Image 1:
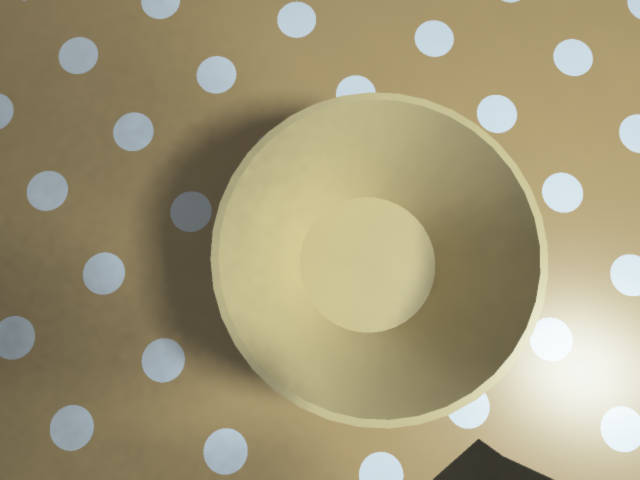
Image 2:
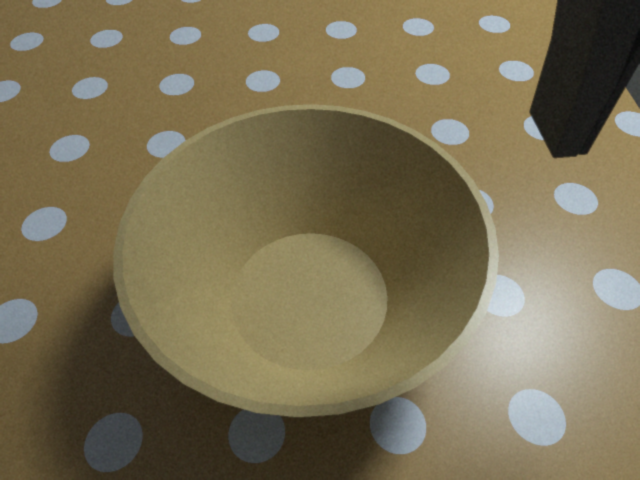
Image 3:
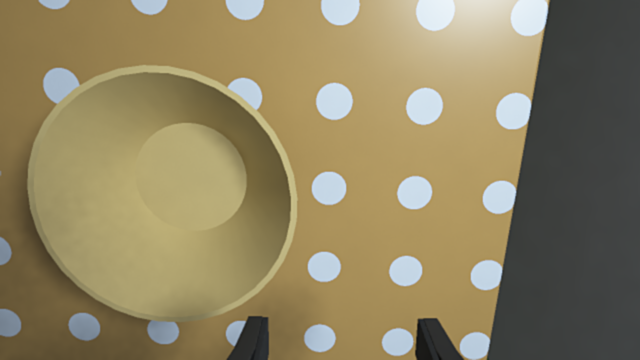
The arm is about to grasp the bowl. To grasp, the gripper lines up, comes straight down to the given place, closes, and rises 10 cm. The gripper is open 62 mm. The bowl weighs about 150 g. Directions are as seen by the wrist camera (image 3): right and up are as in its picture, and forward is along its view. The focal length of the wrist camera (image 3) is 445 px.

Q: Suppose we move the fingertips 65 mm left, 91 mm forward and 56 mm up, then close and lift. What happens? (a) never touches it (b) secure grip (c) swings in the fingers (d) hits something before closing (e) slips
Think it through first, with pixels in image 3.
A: Open fingertips: (181, 194) and (280, 195)
Their height above the table: 30 mm
Way in: a finger hits the bowl at (288, 224).
Answer: d

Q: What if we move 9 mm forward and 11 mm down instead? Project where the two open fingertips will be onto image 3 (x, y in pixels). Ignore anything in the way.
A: (271, 352) and (411, 353)

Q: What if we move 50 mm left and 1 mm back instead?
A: (148, 335) and (296, 336)
